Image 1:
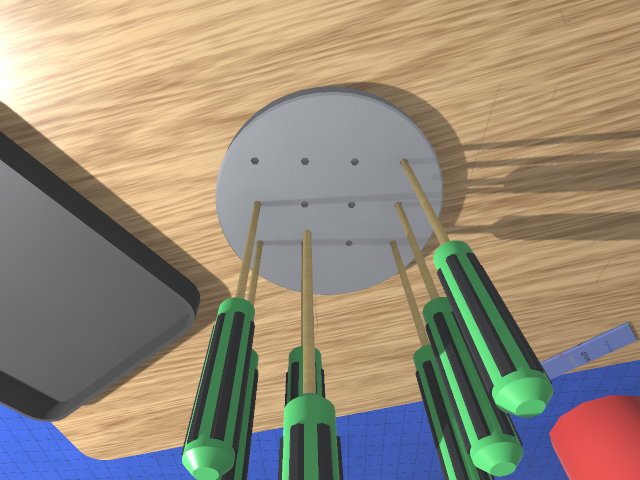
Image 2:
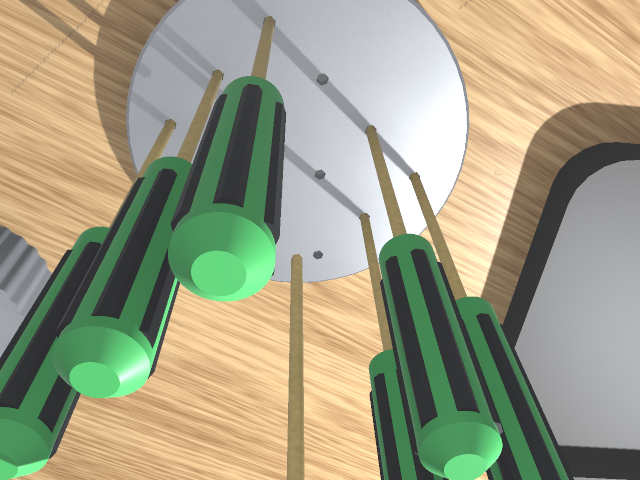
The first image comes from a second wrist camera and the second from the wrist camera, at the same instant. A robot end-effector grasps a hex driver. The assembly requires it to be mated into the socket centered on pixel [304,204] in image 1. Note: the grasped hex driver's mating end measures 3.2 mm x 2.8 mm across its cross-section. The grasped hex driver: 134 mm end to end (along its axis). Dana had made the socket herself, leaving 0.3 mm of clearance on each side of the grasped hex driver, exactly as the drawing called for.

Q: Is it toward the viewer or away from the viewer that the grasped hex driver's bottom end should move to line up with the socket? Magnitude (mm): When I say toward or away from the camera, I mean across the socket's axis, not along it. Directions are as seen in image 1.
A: Away, 10 mm
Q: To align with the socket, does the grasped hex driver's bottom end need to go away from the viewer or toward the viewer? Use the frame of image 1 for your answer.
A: Away
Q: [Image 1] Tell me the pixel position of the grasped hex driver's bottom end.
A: (307, 232)
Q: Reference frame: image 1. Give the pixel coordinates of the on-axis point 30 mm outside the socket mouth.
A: (305, 237)
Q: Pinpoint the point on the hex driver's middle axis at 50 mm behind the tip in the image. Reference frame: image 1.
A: (308, 322)
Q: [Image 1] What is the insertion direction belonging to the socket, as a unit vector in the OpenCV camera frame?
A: [-0.03, -0.53, 0.84]
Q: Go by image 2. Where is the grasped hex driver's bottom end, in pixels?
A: (296, 258)
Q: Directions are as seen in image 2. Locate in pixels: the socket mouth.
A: (320, 174)
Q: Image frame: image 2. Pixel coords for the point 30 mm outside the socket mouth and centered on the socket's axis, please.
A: (323, 218)
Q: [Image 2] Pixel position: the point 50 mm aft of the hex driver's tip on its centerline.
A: (296, 386)
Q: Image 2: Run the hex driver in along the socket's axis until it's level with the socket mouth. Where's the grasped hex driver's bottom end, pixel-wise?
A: (297, 191)
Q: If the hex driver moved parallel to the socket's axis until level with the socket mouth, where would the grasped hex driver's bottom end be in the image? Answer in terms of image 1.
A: (306, 185)
